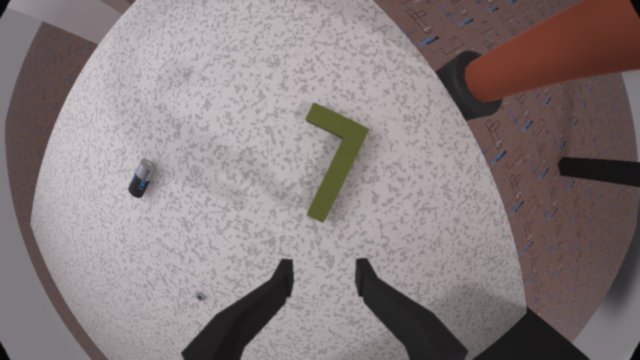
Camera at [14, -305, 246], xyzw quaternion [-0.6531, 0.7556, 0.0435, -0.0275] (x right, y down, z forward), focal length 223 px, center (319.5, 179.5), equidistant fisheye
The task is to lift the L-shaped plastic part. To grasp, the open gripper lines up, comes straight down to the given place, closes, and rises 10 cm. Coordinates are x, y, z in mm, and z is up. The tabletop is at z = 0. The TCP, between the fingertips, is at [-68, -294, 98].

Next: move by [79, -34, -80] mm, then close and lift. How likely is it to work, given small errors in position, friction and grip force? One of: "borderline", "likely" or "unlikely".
likely
